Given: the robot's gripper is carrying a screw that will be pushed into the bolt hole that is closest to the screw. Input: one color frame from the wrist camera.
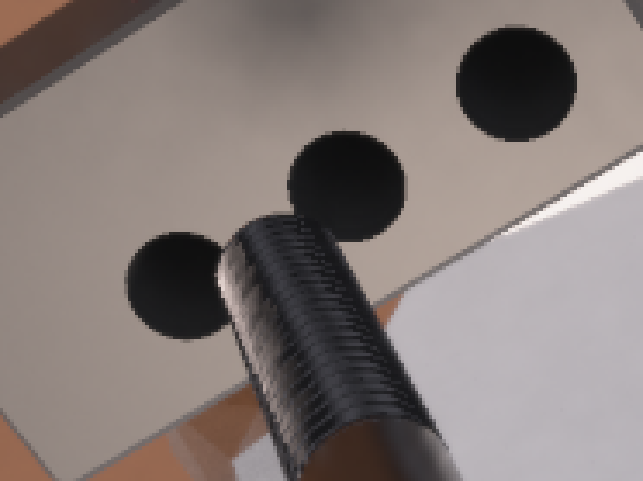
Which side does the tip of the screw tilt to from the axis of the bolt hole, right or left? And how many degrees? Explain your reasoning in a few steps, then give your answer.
Tip at [279, 270]
30 mm back along its center line: [359, 452]
If it were straight, that would be at [228, 456]
The difference has a component of 127.2 px right
At about 16.26 px/mm, that's 127.2 / 16.26 = 7.8 mm
Its back end leans asin(7.8 / 30) = 15° that way, so its tip points left
Answer: 15° left
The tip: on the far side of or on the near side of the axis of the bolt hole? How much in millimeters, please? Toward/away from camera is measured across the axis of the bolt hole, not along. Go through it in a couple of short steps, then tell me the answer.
Tip at [279, 270], bolt hole at [347, 187]
Gap along the axis ≈ 28.0 mm
Pushed straight in, it lands at [312, 151]
Its miss has a component of 27.1 px to the near side
Scale that way ≈ 10.48 px/mm
Offset = 27.1 / 10.48 = 2.6 mm
Answer: 2.6 mm to the near side
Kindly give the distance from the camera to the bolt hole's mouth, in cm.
17.6 cm
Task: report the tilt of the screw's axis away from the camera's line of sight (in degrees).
24
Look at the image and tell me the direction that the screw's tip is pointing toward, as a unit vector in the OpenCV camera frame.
[-0.27, -0.32, 0.91]
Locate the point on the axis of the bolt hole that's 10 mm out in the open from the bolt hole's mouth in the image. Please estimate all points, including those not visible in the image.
[338, 227]
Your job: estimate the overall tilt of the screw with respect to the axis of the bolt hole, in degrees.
16
